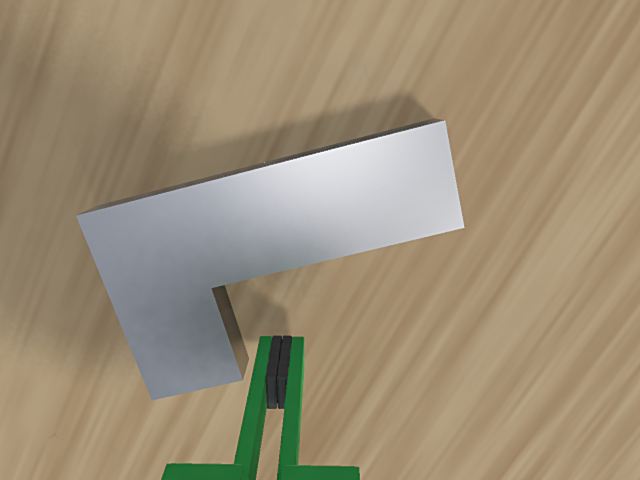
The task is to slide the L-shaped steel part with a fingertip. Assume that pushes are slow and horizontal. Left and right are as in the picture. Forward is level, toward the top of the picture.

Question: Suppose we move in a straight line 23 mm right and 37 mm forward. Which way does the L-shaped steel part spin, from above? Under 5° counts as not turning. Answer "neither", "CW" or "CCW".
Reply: CCW
